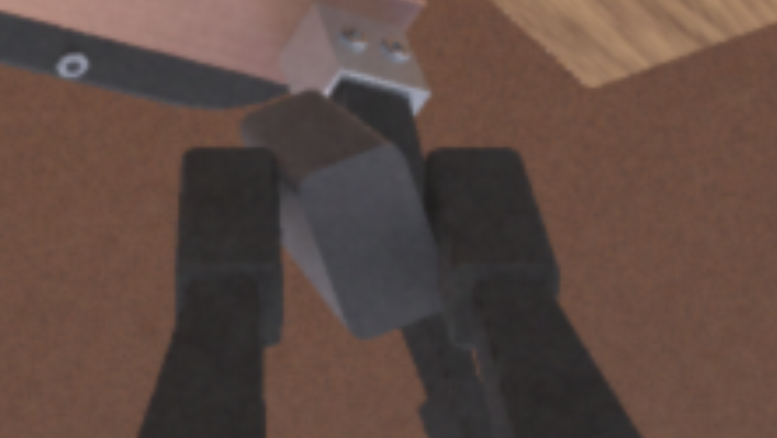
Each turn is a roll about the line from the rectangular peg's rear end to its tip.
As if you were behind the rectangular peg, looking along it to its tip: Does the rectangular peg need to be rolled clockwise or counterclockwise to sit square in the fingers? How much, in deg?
Clockwise, 20 degrees

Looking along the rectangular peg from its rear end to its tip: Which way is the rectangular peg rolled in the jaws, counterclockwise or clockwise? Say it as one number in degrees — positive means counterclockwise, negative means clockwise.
20
